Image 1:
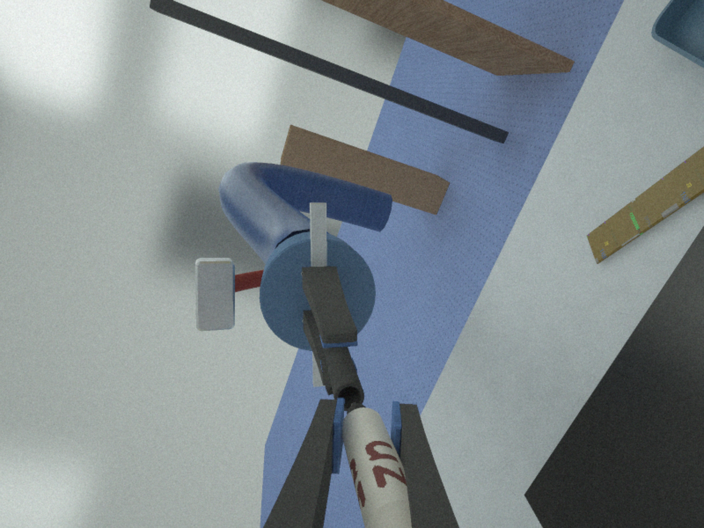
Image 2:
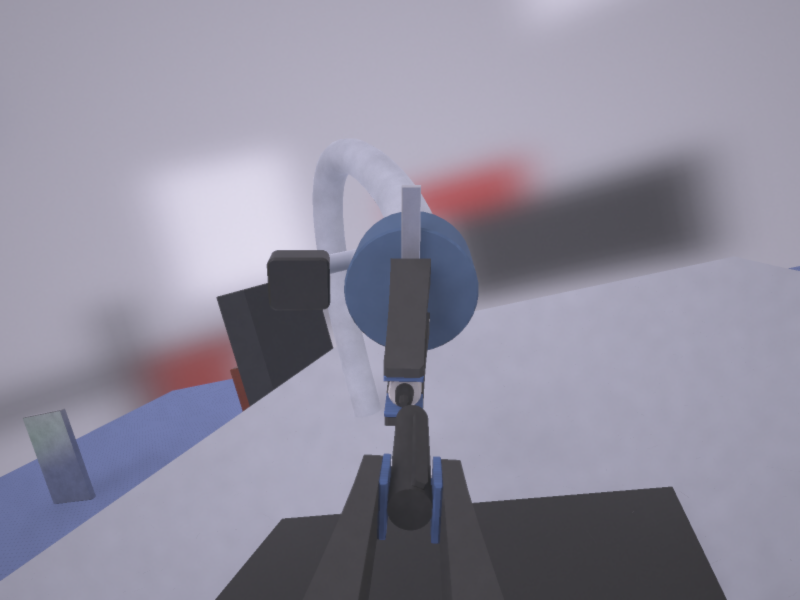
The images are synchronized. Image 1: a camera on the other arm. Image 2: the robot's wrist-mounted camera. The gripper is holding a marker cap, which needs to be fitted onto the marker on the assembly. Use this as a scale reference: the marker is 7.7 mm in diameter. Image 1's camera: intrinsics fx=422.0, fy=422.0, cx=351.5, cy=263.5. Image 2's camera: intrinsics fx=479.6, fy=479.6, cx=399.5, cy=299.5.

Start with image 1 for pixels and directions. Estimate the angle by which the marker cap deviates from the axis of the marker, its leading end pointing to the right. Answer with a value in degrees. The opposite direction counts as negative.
-1
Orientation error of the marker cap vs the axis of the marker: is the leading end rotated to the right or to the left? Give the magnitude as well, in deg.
Left, 1°
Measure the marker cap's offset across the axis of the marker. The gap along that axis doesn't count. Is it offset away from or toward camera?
Away
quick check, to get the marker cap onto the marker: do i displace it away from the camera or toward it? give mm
toward the camera, 3.5 mm
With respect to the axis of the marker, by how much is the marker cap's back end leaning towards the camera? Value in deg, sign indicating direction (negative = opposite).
-1
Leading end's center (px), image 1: (349, 397)
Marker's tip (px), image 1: (354, 405)
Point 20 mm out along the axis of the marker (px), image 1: (345, 379)
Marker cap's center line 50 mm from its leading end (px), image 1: (335, 348)
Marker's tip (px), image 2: (403, 404)
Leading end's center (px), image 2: (412, 419)
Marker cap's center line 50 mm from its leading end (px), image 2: (409, 509)
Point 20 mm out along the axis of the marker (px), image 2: (400, 427)
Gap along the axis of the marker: 12.2 mm
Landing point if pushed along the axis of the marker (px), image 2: (412, 406)
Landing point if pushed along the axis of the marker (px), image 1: (355, 415)
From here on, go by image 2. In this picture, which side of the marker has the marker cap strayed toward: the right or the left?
It has strayed toward the right.
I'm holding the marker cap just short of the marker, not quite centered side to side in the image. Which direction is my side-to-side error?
Rightward.
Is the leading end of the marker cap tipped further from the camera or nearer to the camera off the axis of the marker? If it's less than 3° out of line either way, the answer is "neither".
neither
